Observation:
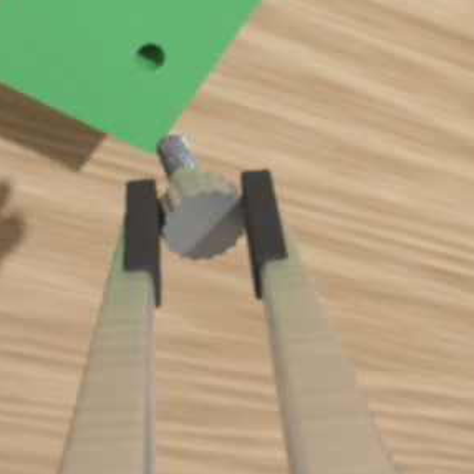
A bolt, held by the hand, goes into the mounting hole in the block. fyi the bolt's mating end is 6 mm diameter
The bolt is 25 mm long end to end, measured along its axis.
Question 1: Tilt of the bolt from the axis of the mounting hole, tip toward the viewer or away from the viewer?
toward
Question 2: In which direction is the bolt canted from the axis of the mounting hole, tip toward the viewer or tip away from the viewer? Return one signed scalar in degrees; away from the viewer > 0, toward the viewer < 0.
-3
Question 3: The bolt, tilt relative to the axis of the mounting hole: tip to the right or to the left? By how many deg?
7 degrees left
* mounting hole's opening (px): (150, 57)
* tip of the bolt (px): (171, 145)
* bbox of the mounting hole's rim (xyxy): [135, 43, 165, 71]
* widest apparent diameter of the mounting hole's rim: 30 px
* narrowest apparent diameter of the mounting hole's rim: 28 px
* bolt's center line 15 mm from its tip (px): (191, 192)
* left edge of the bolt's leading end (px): (155, 149)
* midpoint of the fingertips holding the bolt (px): (199, 194)
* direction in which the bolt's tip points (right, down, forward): [-0.24, -0.59, 0.77]
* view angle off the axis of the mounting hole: 25 degrees
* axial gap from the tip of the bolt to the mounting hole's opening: 36.7 mm
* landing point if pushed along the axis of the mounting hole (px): (152, 59)
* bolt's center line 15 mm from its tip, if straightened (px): (180, 191)
